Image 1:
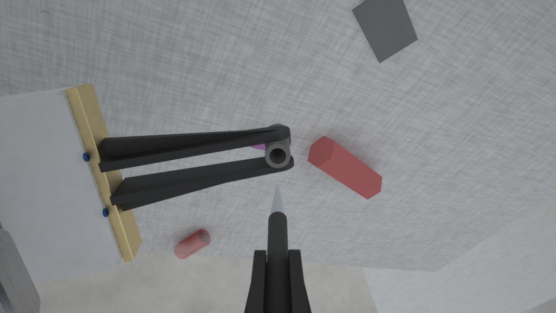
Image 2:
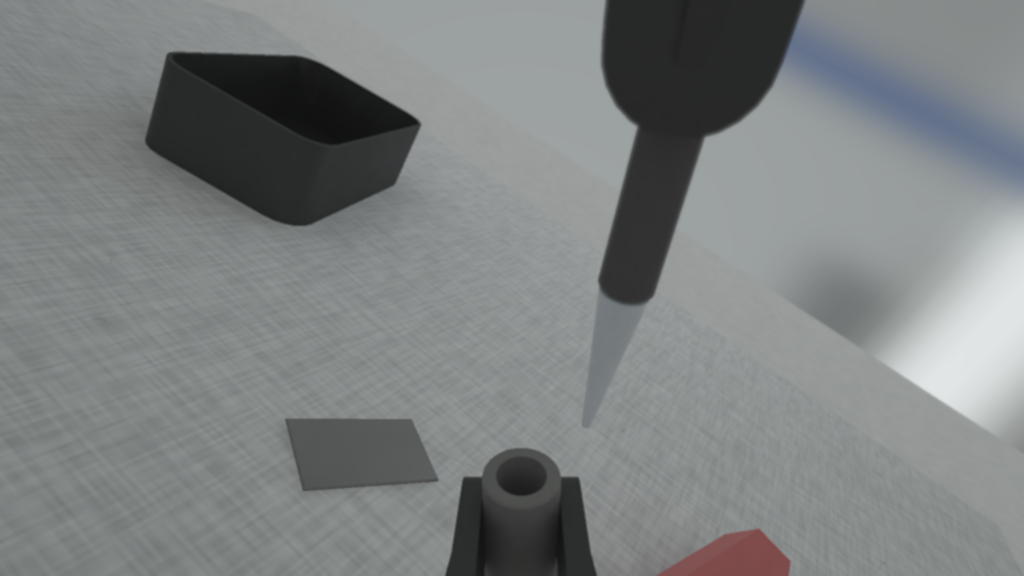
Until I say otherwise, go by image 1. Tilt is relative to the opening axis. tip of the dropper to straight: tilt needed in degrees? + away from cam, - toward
+9°
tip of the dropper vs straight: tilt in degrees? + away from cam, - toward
-9°
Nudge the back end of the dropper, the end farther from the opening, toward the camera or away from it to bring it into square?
Toward the camera
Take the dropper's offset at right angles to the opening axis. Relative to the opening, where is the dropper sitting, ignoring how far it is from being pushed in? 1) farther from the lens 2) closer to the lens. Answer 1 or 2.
1
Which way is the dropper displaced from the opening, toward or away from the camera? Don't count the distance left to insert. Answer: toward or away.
away
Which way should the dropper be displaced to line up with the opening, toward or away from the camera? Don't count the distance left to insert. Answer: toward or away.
toward
